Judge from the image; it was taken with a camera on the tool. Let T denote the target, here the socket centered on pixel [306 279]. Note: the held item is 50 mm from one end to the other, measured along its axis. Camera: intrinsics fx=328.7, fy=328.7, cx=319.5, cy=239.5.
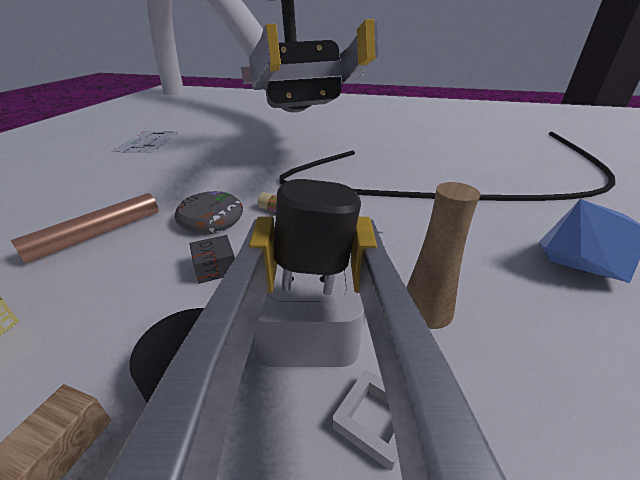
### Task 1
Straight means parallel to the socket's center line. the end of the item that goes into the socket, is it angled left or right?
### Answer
left
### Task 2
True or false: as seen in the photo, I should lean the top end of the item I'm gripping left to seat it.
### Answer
True
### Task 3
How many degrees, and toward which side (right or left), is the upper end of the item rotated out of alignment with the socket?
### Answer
7.0° to the right
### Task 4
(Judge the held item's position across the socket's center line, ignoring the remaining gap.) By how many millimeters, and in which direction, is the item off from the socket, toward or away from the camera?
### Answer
18 mm toward the camera
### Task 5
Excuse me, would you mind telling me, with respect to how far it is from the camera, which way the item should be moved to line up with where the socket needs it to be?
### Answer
Farther from the camera
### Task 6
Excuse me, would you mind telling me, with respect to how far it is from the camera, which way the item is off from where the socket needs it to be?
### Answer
Too near the camera
